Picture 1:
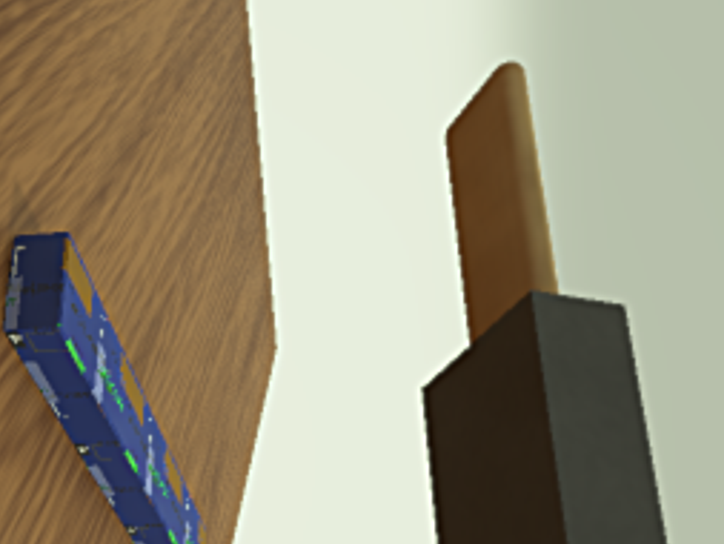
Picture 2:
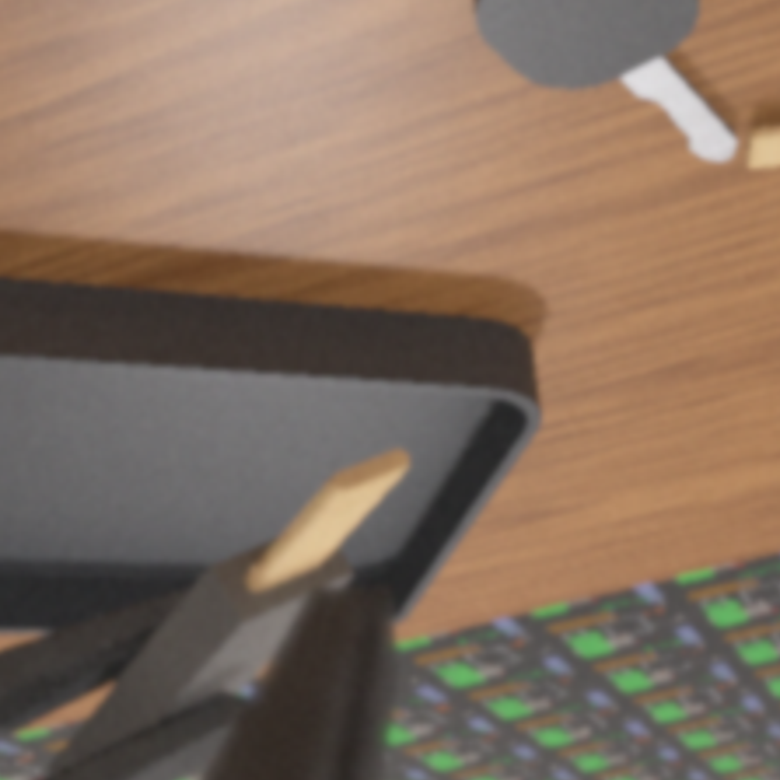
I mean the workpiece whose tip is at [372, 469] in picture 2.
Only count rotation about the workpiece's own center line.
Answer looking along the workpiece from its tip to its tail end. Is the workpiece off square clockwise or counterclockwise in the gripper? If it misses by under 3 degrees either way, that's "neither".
Counterclockwise

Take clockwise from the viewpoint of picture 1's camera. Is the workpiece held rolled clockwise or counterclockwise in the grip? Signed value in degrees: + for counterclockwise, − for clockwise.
-13.5
